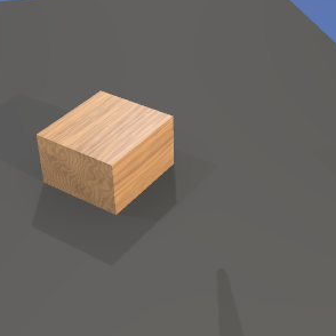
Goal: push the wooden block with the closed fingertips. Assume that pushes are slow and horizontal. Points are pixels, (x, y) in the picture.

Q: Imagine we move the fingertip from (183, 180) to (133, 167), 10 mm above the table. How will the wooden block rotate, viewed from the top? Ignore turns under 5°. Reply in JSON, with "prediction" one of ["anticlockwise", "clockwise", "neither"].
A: {"prediction": "neither"}
